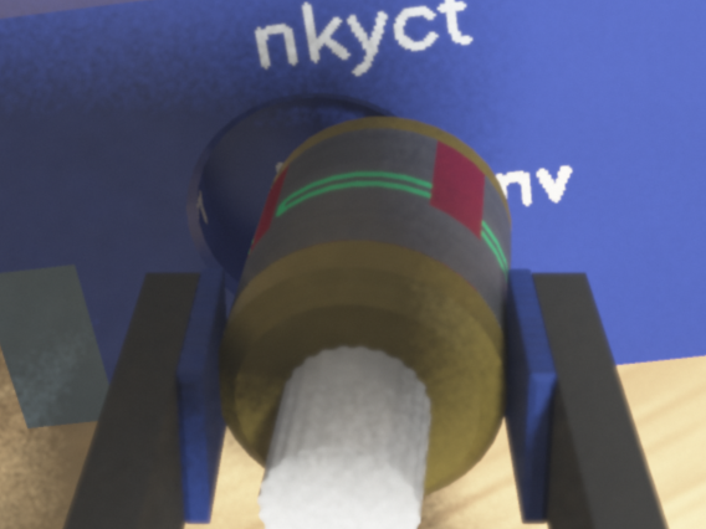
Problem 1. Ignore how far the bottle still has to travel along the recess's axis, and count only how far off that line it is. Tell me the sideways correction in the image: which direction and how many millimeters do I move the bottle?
Left, 6.8 mm

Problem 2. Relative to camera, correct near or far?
Far

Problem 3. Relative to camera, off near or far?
Near

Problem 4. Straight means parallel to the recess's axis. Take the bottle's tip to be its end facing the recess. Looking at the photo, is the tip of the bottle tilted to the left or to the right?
To the right.

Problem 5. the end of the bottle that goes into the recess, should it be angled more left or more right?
left
